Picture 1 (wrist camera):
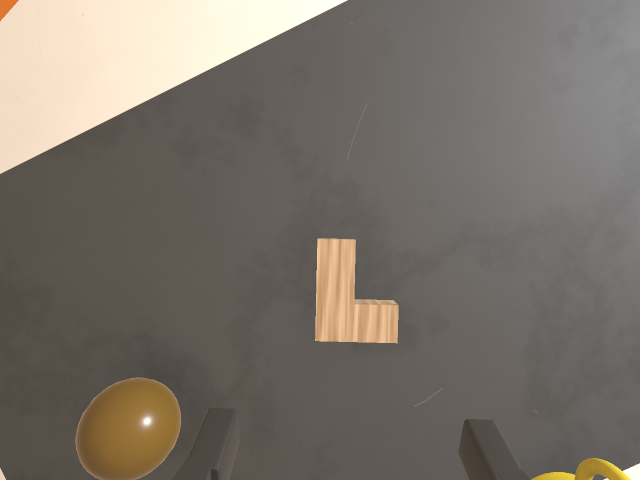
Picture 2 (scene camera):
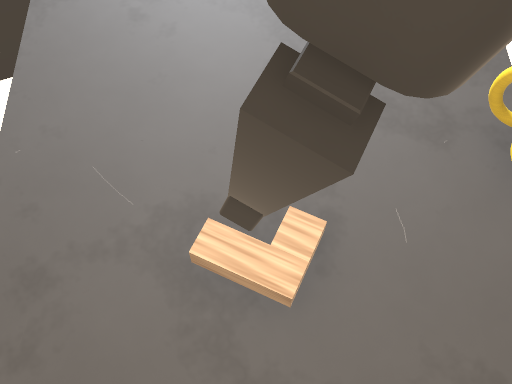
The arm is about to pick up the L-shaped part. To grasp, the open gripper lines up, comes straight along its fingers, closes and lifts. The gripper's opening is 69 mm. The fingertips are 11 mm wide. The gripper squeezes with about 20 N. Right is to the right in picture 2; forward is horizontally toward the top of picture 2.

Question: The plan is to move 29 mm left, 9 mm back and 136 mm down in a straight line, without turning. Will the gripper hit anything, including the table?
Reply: No.
